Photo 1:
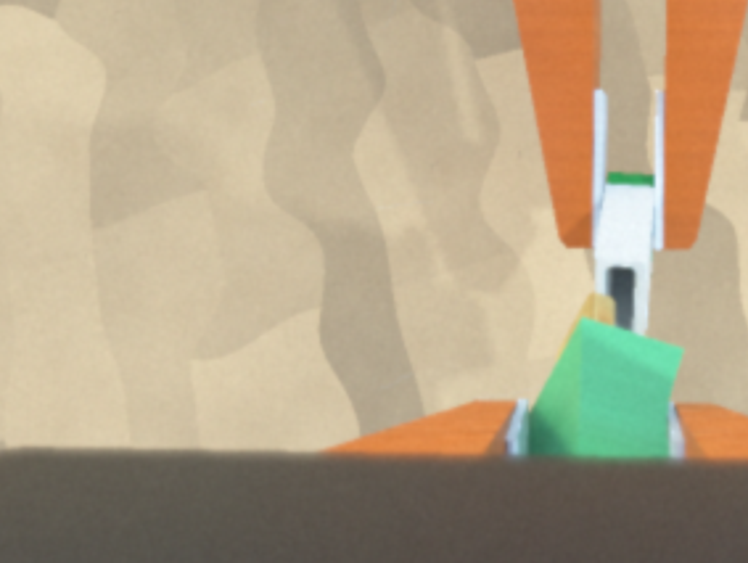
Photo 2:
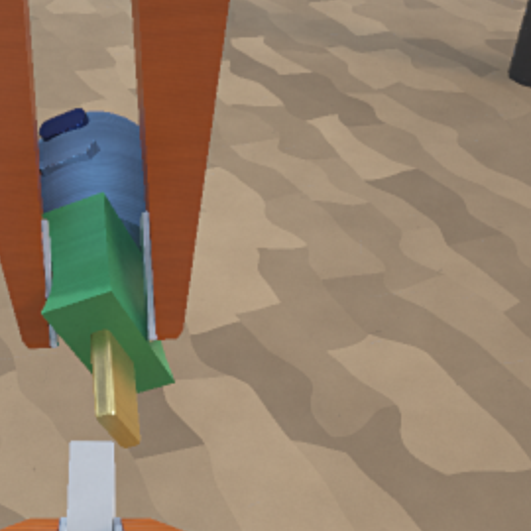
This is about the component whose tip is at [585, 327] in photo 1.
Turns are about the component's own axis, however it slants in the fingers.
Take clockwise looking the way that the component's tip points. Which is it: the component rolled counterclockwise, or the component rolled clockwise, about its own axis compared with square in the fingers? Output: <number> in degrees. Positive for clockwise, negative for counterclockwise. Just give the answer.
22
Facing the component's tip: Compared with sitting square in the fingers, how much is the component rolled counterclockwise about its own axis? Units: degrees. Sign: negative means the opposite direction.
22
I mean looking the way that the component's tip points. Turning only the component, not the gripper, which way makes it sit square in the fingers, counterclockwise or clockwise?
Counterclockwise
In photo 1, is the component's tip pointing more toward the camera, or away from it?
Away
